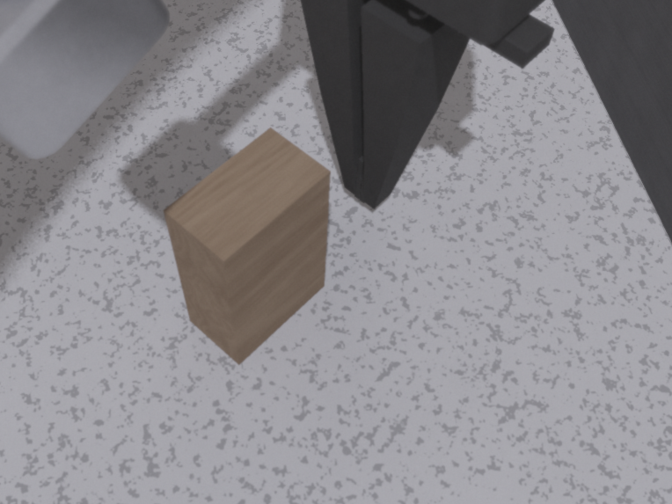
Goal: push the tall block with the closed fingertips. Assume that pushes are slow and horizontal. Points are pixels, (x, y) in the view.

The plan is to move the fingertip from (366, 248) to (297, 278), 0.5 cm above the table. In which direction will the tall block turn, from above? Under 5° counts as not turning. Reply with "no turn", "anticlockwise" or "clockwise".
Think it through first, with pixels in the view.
In the view, it goes mostly left.
The center of mass is at (253, 252). Projected to the push's height, it's at (257, 295).
The push's line passes through the center of mass.
Pushing left, through the center of mass, slides it with almost no turn.
Answer: no turn
